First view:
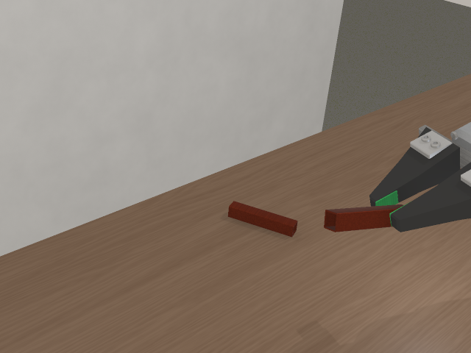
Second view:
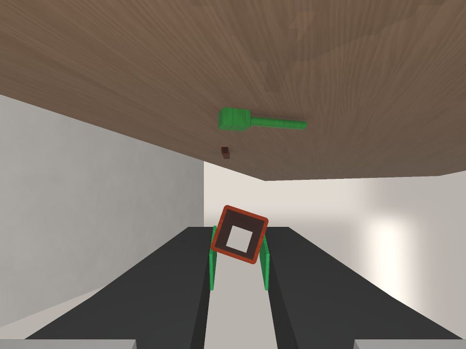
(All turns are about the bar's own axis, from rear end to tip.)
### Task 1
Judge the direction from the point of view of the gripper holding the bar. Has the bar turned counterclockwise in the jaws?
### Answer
no
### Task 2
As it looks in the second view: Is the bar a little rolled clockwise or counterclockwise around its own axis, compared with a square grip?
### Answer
clockwise
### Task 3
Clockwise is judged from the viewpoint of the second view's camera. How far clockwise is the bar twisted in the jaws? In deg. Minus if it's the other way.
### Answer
19
